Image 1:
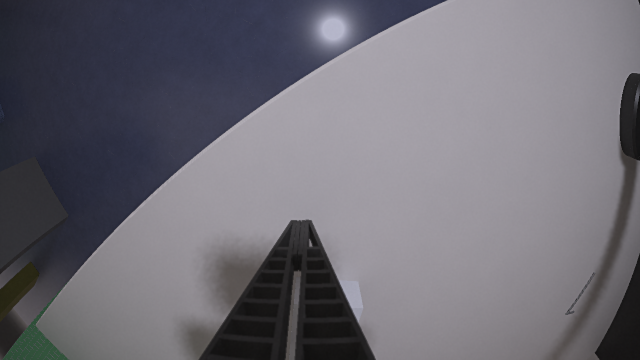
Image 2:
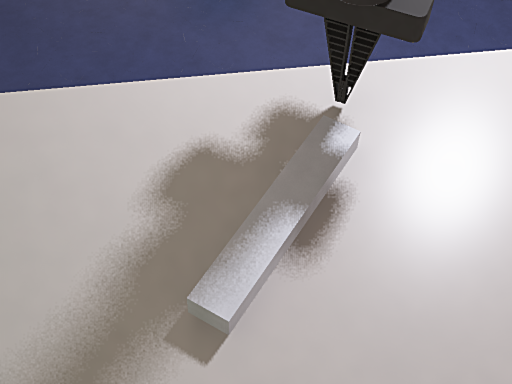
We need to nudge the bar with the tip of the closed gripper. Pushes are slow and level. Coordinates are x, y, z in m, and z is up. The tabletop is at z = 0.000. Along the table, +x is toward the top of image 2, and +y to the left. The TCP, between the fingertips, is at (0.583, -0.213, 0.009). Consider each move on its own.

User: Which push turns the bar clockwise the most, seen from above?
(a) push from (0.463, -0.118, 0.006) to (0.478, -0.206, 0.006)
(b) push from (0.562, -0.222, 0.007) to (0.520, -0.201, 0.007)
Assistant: (a)

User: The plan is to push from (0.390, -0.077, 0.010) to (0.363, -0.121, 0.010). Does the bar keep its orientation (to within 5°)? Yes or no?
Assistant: No

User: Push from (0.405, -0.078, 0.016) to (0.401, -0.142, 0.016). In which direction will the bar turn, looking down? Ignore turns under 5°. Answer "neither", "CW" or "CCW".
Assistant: CCW

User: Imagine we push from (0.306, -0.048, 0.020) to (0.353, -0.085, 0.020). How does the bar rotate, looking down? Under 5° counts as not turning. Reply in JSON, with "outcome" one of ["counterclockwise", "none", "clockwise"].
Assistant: {"outcome": "none"}

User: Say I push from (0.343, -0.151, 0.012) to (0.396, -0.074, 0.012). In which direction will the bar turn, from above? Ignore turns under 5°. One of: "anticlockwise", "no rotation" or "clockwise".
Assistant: clockwise

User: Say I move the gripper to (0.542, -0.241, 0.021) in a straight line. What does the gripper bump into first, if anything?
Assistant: Nothing

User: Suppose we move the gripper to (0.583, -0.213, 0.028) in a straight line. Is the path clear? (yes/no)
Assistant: yes

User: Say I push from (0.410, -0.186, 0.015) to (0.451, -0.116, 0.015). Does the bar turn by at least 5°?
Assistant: Yes
